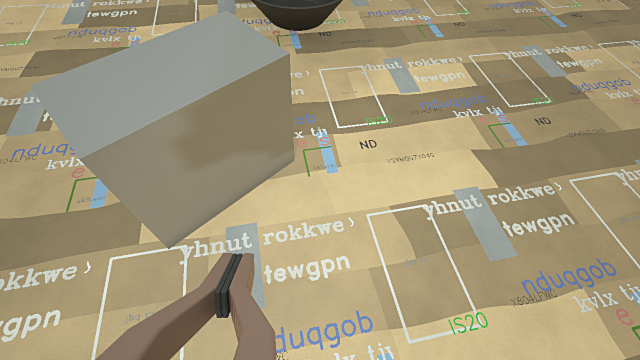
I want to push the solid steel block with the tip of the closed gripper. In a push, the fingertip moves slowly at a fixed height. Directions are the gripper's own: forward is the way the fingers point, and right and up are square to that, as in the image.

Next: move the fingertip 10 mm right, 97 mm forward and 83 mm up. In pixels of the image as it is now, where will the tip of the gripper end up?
[280, 82]

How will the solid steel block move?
It slides, and turns counterclockwise by about 15° (seen from above).
